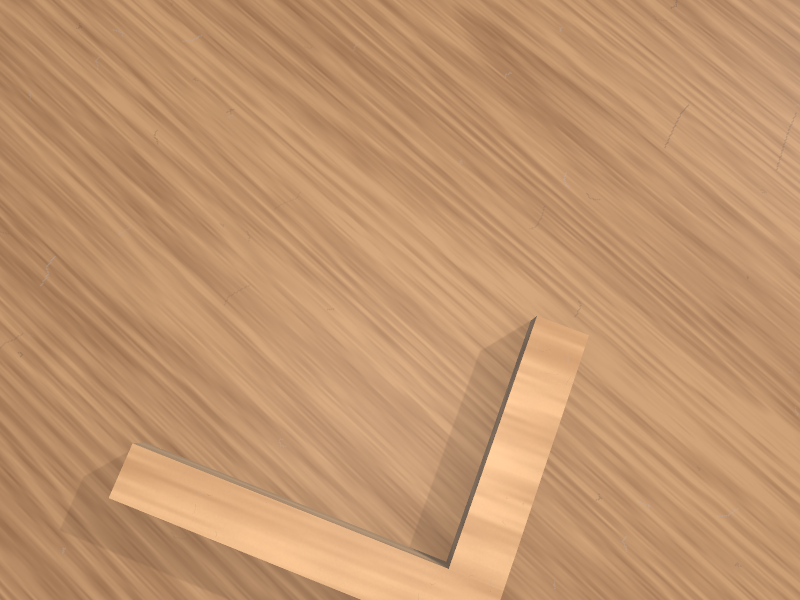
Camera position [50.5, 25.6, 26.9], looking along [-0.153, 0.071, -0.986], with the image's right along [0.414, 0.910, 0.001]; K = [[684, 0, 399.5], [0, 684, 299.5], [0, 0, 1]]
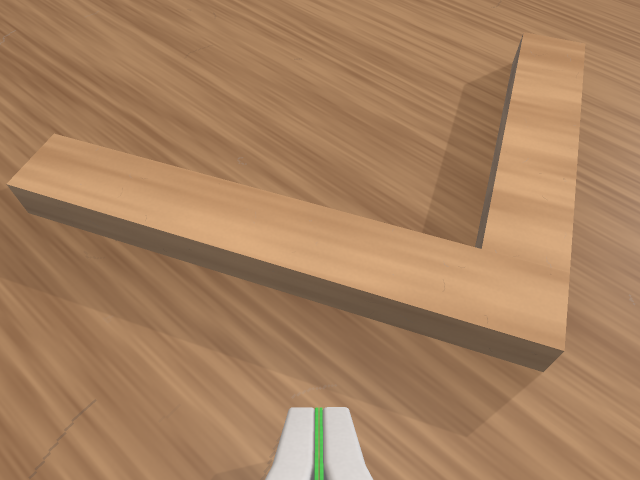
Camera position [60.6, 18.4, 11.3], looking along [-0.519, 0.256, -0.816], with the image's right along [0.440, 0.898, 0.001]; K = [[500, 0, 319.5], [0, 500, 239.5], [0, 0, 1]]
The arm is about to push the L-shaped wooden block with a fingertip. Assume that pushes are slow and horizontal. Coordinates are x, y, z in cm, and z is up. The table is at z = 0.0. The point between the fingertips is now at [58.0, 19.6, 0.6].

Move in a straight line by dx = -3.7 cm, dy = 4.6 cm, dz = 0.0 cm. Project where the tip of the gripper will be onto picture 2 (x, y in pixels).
[413, 224]

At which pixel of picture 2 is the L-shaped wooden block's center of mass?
[387, 198]

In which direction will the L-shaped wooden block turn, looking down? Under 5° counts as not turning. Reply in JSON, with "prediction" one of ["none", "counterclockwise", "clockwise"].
{"prediction": "counterclockwise"}
